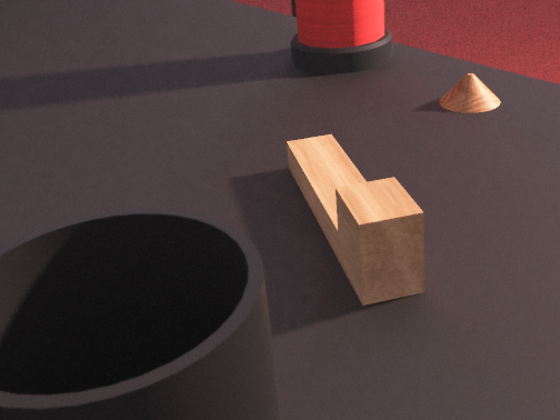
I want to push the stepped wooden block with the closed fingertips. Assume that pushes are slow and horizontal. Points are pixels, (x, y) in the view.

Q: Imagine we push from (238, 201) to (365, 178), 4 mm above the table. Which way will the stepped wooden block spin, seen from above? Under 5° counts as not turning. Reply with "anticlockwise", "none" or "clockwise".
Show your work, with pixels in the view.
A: In the view, it goes mostly right.
The center of mass is at (351, 208). Projected to the push's height, it's at (352, 225).
The push's line passes above the center of mass.
Pushing right, above the center of mass, turns it clockwise.
Answer: clockwise
